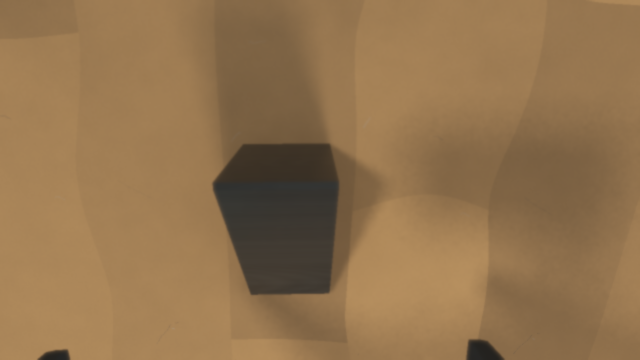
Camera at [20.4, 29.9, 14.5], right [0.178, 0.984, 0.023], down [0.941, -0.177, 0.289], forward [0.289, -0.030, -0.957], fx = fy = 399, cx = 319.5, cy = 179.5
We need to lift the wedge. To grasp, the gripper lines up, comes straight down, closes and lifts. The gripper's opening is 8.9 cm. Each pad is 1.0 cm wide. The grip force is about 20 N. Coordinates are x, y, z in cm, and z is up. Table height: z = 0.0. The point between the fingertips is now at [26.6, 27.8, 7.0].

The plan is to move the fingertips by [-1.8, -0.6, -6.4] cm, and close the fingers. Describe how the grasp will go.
It's held firmly, and lifts cleanly.
